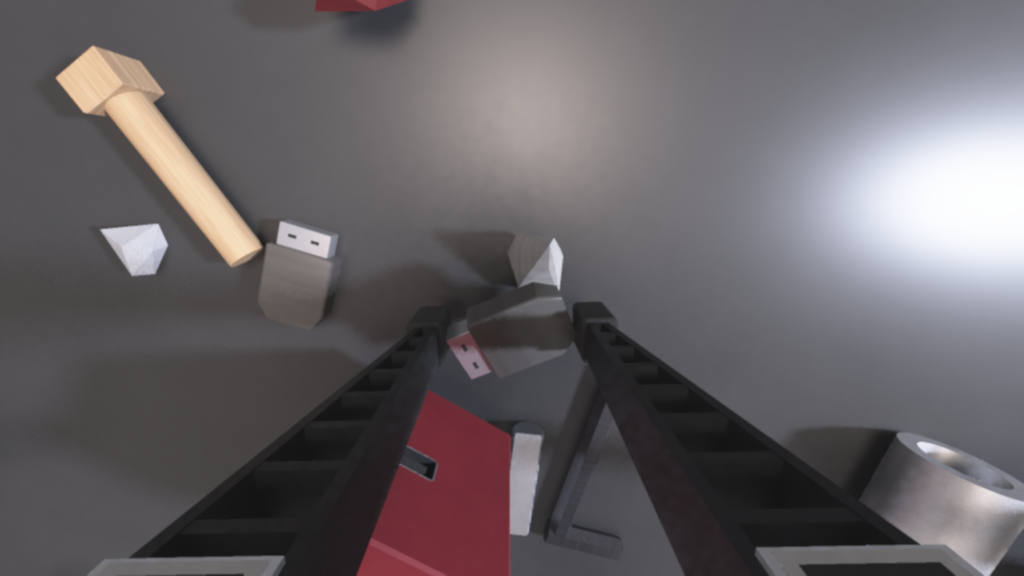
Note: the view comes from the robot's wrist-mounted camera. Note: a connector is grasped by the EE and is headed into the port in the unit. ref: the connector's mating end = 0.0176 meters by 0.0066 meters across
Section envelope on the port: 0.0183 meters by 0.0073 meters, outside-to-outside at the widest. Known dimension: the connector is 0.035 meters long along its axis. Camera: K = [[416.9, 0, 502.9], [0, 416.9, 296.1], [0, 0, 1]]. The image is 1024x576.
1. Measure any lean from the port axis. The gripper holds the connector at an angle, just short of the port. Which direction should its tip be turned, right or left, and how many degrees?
Right, 35 degrees

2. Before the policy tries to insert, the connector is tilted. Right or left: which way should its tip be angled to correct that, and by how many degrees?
Right, 35 degrees

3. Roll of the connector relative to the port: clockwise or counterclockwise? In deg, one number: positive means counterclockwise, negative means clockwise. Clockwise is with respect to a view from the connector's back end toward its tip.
19

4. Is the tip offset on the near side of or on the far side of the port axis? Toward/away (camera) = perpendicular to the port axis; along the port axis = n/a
far side

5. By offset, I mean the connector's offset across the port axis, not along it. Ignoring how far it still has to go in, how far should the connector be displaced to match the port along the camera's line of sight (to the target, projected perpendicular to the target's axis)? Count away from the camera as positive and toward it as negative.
-24 mm

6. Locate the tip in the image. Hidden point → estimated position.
(458, 354)

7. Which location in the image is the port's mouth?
(404, 455)

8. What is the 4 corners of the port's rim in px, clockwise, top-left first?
(378, 431), (437, 462), (432, 480), (369, 447)

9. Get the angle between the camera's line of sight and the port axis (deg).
53°

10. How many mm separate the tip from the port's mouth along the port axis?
22 mm

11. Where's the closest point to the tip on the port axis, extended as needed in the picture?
(446, 391)

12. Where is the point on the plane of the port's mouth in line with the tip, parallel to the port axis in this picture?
(423, 408)
